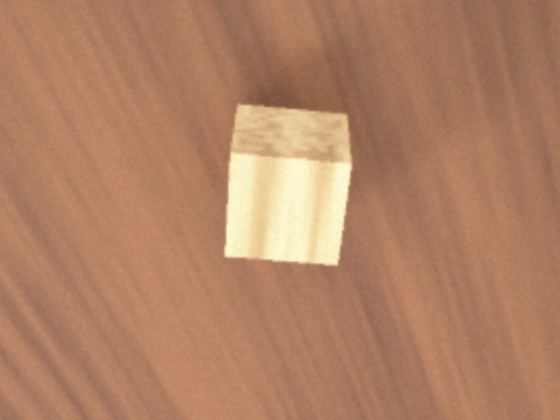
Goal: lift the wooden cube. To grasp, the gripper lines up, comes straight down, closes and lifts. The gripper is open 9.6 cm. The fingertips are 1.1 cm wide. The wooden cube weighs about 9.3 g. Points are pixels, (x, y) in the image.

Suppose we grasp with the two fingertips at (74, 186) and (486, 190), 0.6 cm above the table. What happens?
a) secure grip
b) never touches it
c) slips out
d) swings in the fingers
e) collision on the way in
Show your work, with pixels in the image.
Way in: clear.
The fingers overlap it by 1.9 cm from their tips.
Width at the pads: 2.5 cm
Once gripped, the pads press on it about 5° from head-on.
Weight: about 9.3 g
Center of mass: (287, 184), 0.4 cm horizontally from the middle of where it's gripped
The pads can hold that.
Answer: a
